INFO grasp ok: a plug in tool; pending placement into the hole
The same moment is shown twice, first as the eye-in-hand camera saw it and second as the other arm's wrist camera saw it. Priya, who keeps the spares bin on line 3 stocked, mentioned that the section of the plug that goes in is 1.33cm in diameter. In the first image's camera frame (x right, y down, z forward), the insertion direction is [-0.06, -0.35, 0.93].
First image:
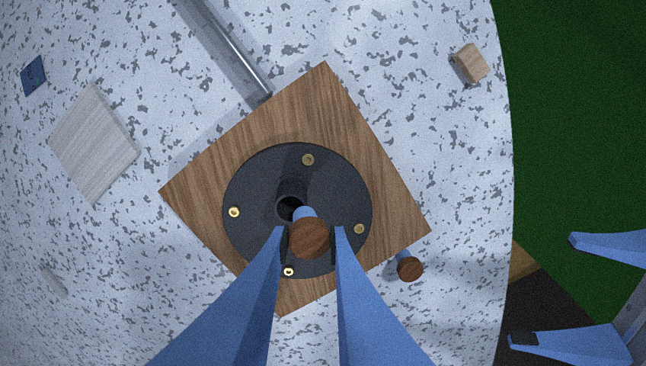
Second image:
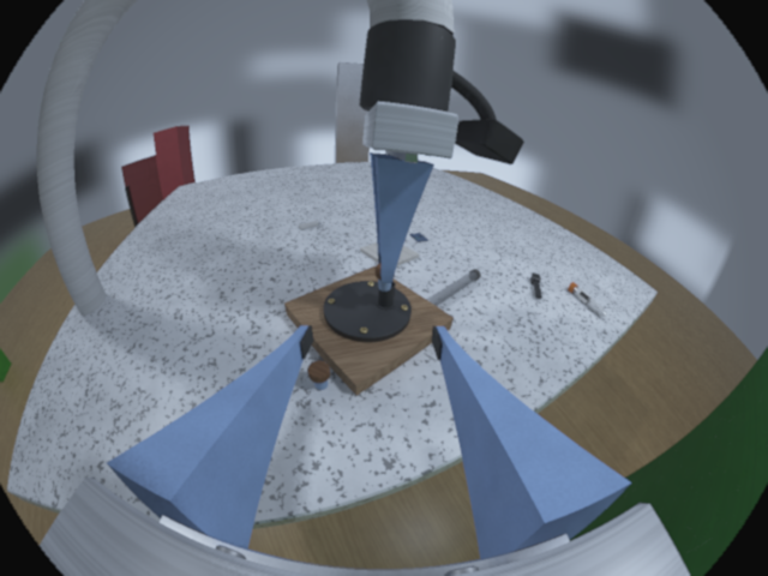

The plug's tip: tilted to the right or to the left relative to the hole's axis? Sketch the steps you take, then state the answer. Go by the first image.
Tip at [304, 216]
20 mm back along its center line: [309, 239]
If it were straight, that would be at [304, 236]
The difference has a component of 4.9 px to the right
At about 2.28 px/mm, that's 4.9 / 2.28 = 2.1 mm
Its tail end leans asin(2.1 / 20) = 6° that way, so its tip points to the left
Answer: Left
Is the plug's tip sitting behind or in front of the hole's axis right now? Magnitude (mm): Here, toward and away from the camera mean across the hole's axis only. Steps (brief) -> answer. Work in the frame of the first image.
The first image: tip at [304, 216], hole at [290, 209]
The second image: tip at [384, 287], hole at [387, 283]
Let g be the gap along the axis, d the offset away from the first image's camera, and s the offset to the right in the first image
s ≈ 6.9 mm
In the first image it looks 2.8 mm out along the axis: 0.43 g + 0.9 d - 0.05 s = 2.8
In the second image it looks -3.4 mm out along the axis: 0.82 g - 0.07 d - 0.56 s = -3.4
Solving: g = 0.8 mm, d = 3.1 mm
Answer: 3.1 mm behind
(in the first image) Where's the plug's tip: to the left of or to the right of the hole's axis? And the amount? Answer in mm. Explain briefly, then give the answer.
Tip at [304, 216], hole at [290, 209]
Gap along the axis ≈ 0.9 mm
Pushed straight in, it lands at [304, 215]
Its miss has a component of 13.9 px to the right
Scale that way ≈ 2.01 px/mm
Offset = 13.9 / 2.01 = 6.9 mm
Answer: 6.9 mm right
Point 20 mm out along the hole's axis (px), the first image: [288, 229]
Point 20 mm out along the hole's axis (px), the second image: [388, 266]
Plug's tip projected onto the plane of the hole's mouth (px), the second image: [384, 287]
